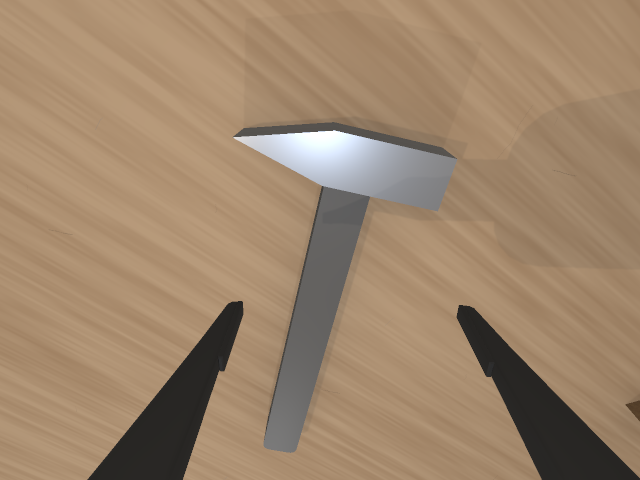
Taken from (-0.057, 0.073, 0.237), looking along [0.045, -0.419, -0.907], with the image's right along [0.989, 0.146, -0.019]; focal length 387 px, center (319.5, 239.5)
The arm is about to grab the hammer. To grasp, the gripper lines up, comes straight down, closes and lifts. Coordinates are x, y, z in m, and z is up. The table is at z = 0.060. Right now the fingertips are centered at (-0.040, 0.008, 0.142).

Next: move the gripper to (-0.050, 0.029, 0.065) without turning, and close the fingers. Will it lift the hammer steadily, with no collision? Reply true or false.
false

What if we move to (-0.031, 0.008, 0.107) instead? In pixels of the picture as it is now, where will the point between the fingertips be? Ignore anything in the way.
(370, 258)

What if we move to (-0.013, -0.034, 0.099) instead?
(388, 339)

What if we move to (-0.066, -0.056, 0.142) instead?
(248, 445)

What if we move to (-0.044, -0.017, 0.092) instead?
(326, 289)
